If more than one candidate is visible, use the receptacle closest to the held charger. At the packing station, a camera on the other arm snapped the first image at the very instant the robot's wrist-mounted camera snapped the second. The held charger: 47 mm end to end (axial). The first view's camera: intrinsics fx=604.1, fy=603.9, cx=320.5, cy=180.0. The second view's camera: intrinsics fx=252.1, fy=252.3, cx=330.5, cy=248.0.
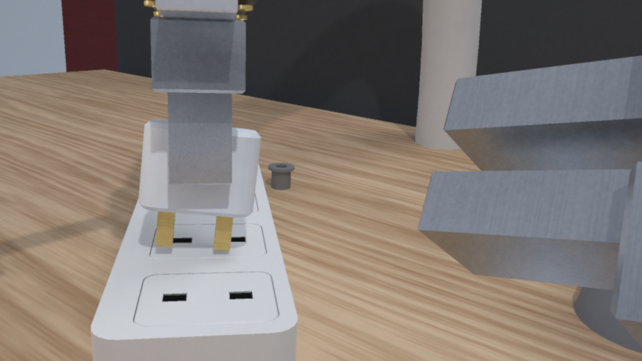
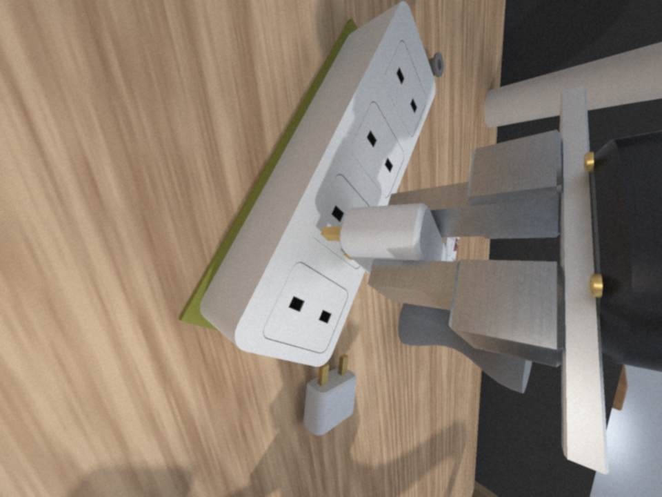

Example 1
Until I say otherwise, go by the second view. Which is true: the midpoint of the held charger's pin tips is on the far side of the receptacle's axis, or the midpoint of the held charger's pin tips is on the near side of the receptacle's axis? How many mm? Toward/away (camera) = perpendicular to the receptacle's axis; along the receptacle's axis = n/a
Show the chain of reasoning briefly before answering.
The second view: tip at (336, 244), receptacle at (349, 224)
The first view: tip at (193, 247), receptacle at (209, 239)
Let g be the gap along the axis, d the offset away from the second view's camera, and s the offset downward in the second view
s ≈ 11.0 mm
In the second view it looks -5.8 mm out along the axis: 0.76 g + 0.65 d - 0.03 s = -5.8
In the first view it looks -6.3 mm across the axis (right is positive): 0.91 d + 0.41 s = -6.3
Solving: g = 3.0 mm, d = -11.9 mm
Answer: near side, 11.9 mm
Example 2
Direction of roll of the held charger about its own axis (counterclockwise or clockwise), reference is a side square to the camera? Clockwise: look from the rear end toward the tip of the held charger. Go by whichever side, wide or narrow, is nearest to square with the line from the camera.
clockwise
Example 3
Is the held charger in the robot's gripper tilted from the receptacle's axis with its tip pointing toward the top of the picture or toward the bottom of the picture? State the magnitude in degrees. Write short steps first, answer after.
Tip at (336, 244)
30 mm back along its center line: (392, 246)
If it were straight, that would be at (387, 252)
The difference has a component of 5.5 px toward the top of the picture
At about 2.34 px/mm, that's 5.5 / 2.34 = 2.4 mm
Its rear end leans asin(2.4 / 30) = 5° that way, so its tip points toward the bottom of the picture
Answer: down, 5°
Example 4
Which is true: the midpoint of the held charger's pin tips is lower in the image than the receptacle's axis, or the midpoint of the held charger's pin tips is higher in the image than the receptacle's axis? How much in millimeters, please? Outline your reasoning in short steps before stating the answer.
Tip at (336, 244), receptacle at (349, 224)
Gap along the axis ≈ 3.2 mm
Pushed straight in, it lands at (331, 243)
Its miss has a component of 20.8 px toward the bottom of the picture
Scale that way ≈ 1.9 px/mm
Offset = 20.8 / 1.9 = 10.9 mm
Answer: lower, 10.9 mm
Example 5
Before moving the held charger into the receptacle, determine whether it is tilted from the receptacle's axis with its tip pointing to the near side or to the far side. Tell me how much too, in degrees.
near side, 8°
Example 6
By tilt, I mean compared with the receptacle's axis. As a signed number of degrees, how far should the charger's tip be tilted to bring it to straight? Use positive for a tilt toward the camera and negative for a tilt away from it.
-8°
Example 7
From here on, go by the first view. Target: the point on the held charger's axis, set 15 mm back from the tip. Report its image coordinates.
(196, 209)
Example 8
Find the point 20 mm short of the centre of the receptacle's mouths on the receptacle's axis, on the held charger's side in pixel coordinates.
(209, 194)
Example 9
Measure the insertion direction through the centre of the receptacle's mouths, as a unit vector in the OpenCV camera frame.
[-0.05, 0.96, 0.29]
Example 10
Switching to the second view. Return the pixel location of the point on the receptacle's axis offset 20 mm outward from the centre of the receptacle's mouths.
(380, 226)
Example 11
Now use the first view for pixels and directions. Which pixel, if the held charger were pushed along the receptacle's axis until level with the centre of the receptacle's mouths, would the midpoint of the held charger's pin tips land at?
(193, 255)
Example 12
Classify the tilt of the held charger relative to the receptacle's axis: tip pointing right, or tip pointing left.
left
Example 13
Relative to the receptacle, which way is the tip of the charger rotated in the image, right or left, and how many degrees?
Left, 6 degrees
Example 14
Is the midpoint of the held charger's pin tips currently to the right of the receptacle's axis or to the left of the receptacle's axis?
left
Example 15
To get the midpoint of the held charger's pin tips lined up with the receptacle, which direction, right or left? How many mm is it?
right, 6.5 mm
